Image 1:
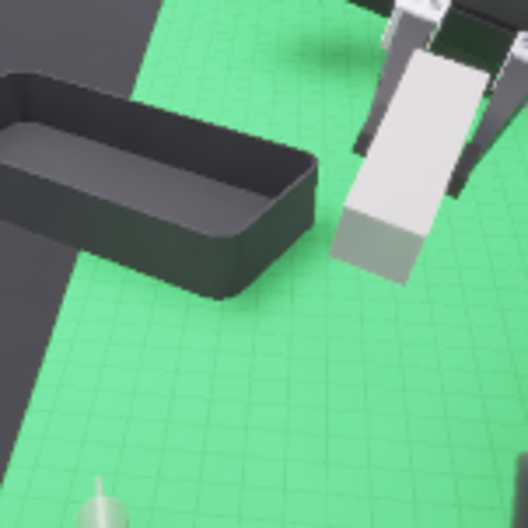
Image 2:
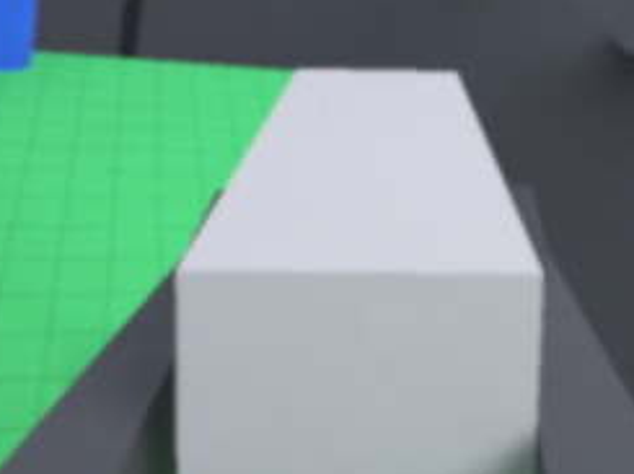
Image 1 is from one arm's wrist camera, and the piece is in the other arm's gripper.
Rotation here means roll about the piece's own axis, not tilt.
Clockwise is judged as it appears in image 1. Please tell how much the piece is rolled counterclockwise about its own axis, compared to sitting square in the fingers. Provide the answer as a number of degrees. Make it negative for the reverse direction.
2
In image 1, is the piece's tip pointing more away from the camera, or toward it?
Toward
